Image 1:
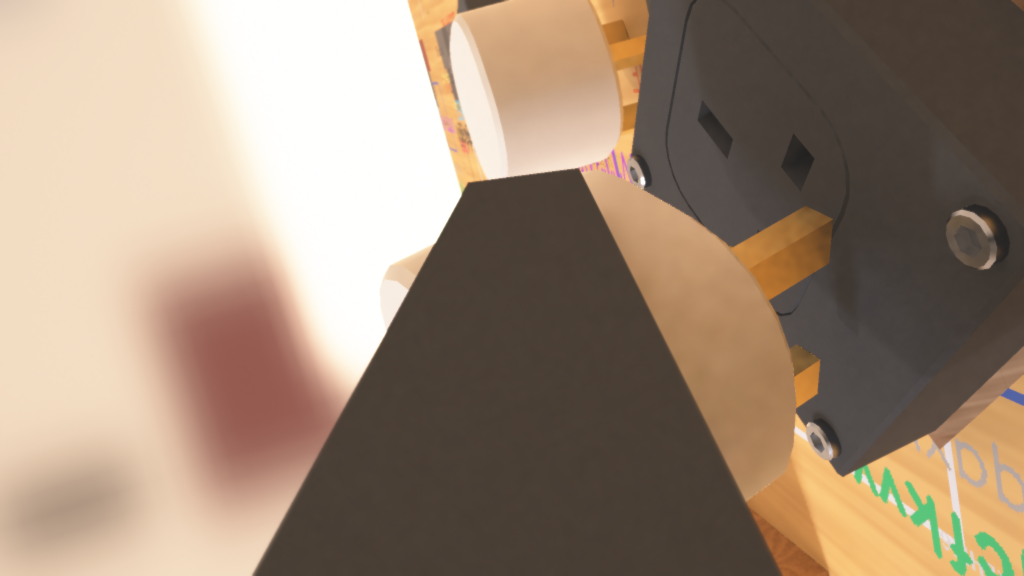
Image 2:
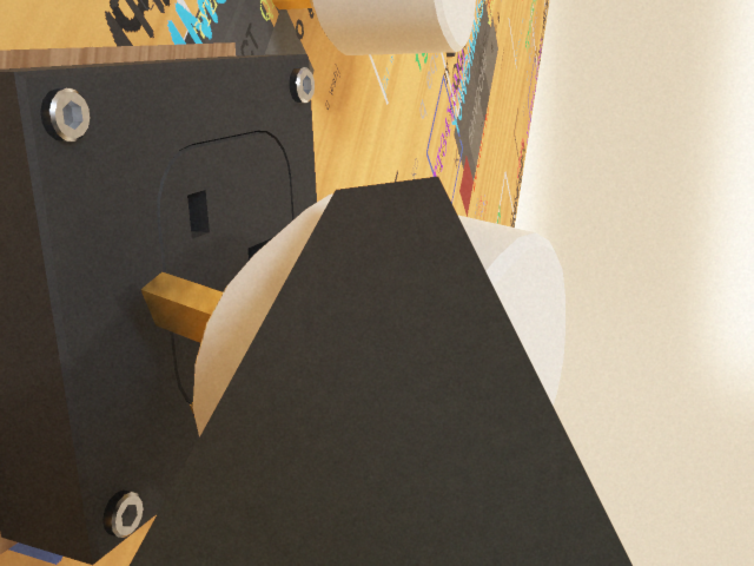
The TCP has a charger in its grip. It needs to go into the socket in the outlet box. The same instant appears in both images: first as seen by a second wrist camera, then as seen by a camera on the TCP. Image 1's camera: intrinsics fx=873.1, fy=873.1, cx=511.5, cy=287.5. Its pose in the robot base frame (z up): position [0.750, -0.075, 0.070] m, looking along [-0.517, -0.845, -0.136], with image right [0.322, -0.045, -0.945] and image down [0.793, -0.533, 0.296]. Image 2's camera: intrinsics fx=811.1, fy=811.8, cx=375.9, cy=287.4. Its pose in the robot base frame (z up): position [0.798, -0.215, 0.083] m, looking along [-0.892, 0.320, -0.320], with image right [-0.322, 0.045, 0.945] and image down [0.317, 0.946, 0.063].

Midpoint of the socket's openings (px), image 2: (238, 265)
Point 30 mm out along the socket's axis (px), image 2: (398, 281)
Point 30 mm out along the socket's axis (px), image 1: (559, 239)
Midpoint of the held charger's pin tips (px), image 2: (224, 317)
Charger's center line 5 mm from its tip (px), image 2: (249, 326)
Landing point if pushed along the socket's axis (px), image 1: (816, 245)
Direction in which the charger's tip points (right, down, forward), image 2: [-0.83, -0.24, 0.51]
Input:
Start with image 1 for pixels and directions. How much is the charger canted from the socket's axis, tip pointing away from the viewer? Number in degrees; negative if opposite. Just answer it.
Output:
10
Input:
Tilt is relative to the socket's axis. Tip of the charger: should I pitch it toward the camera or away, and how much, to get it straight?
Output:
Toward, 10°
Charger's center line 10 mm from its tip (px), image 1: (702, 304)
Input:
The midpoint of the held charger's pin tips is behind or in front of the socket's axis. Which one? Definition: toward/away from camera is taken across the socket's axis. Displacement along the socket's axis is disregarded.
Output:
In front
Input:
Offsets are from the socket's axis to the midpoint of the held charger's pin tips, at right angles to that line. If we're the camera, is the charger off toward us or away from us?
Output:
toward us
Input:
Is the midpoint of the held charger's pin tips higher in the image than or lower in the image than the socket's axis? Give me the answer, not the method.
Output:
Lower
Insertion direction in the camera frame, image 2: [-0.91, -0.09, 0.41]
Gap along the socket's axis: 9 mm
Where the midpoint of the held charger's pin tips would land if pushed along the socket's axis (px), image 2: (175, 310)
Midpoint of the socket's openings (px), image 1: (741, 164)
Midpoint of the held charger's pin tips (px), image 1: (758, 271)
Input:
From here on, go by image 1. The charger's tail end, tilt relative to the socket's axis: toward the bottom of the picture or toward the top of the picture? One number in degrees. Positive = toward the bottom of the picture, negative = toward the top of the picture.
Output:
5
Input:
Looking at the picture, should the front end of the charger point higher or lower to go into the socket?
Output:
lower
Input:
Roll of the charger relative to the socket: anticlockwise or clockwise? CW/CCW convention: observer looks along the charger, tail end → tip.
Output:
Anticlockwise
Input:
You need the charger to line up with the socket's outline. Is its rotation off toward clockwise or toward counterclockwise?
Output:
It's off toward counterclockwise.
